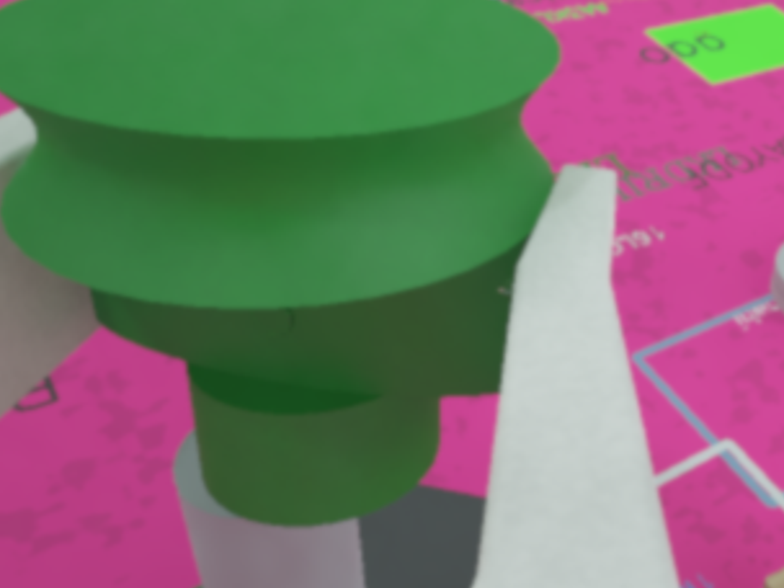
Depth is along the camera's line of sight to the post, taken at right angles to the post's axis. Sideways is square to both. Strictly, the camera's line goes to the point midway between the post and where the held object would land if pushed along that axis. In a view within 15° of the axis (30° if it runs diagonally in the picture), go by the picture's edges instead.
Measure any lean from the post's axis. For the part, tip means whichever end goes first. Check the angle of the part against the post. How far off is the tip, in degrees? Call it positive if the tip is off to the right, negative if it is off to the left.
-2°
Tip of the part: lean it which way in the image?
Right
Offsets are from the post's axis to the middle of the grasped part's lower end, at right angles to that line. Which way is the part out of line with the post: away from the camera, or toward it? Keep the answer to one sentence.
It is out of line toward the camera.
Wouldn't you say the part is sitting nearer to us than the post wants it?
Yes
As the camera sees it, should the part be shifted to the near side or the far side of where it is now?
the far side
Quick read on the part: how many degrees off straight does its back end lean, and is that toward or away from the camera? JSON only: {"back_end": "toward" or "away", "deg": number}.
{"back_end": "away", "deg": 9}
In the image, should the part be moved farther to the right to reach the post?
No
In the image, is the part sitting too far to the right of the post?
Yes
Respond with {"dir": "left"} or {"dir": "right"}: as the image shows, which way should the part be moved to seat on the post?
{"dir": "left"}
